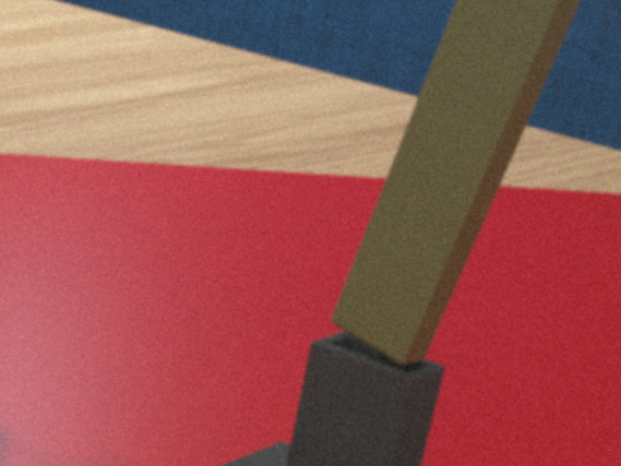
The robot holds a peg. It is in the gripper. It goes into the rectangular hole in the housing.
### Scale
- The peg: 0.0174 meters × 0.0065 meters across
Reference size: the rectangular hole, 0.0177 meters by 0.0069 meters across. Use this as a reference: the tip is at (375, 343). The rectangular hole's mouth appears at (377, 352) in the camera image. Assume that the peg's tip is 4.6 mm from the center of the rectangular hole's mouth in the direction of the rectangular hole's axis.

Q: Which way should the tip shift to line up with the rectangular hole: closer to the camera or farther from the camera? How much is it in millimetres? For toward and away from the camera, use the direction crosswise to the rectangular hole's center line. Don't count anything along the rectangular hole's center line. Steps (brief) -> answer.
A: Tip at (375, 343), rectangular hole at (377, 352)
Gap along the axis ≈ 4.6 mm
Pushed straight in, it lands at (370, 366)
Its miss has a component of 14.4 px closer to the camera
Scale that way ≈ 1.87 px/mm
Offset = 14.4 / 1.87 = 7.7 mm
Answer: Farther, 7.7 mm
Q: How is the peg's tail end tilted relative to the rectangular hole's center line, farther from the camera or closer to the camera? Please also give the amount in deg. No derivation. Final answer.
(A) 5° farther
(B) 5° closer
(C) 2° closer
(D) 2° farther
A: C
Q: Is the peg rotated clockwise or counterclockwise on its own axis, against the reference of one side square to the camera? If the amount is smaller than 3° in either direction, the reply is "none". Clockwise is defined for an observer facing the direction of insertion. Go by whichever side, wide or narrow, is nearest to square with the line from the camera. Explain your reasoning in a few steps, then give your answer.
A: Across its tip, its midline runs from (343, 323) to (408, 363)
Square to the camera, that would run from (334, 328) to (416, 357)
So it's rolled about 30° clockwise
Answer: Clockwise
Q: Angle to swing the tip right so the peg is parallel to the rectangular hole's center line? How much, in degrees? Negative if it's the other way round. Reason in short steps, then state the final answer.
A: Tip at (375, 343)
50 mm back along its center line: (485, 78)
If it were straight, that would be at (436, 66)
The difference has a component of 49.8 px right
At about 6.19 px/mm, that's 49.8 / 6.19 = 8.0 mm
Its tail end leans asin(8.0 / 50) = 9° that way, so its tip points left
Answer: 9
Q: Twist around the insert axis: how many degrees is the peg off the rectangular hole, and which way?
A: 4°, clockwise
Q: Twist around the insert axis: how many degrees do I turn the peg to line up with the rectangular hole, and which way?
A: 4°, counterclockwise
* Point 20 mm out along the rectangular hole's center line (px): (400, 251)
